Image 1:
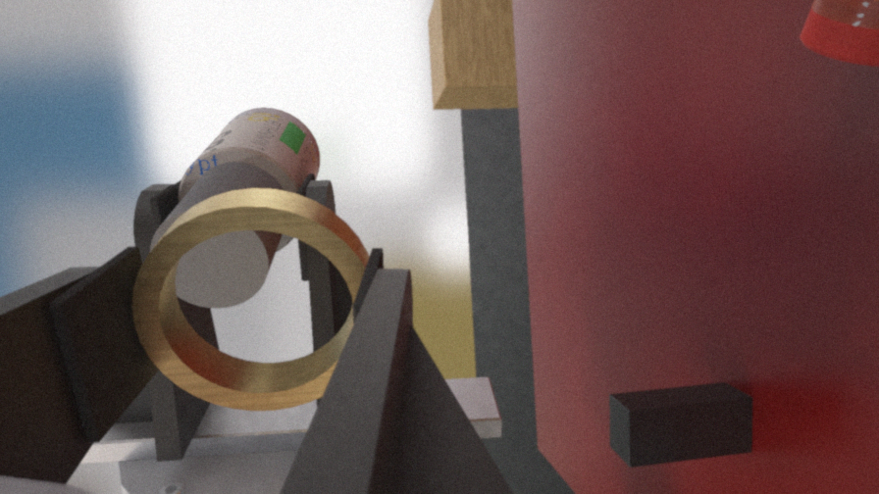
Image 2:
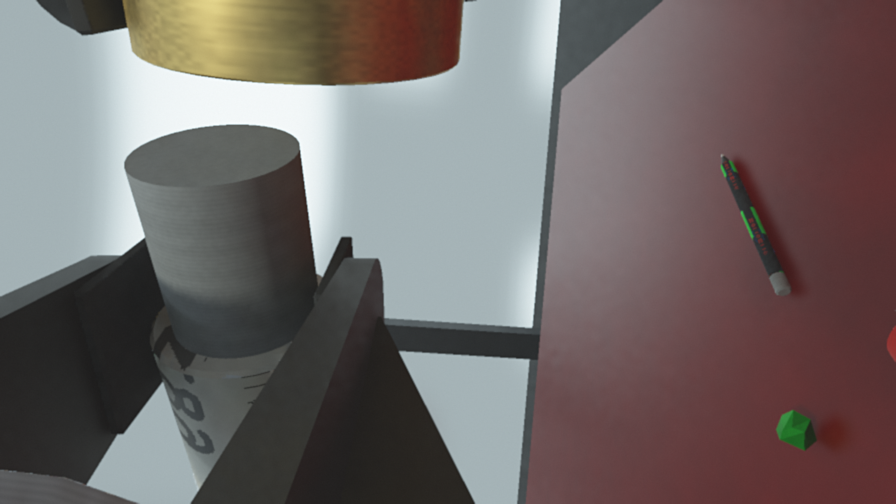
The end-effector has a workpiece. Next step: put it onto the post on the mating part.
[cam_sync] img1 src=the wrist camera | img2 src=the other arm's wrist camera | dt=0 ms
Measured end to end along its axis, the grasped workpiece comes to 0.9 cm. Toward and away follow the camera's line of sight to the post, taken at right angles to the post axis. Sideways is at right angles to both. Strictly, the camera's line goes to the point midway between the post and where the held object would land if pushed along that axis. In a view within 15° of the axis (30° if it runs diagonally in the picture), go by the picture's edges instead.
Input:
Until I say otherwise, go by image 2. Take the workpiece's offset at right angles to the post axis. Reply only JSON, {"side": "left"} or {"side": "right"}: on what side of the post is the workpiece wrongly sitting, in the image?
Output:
{"side": "right"}
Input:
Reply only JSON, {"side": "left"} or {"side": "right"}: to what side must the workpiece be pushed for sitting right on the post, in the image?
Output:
{"side": "left"}
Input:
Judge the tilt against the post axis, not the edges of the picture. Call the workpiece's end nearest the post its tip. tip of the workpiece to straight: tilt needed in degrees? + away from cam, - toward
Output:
+3°
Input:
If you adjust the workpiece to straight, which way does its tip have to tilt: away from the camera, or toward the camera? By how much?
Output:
Away from the camera, 3 degrees
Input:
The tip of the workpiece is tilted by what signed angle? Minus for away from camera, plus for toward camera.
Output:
+3°
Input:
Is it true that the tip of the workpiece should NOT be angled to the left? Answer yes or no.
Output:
yes
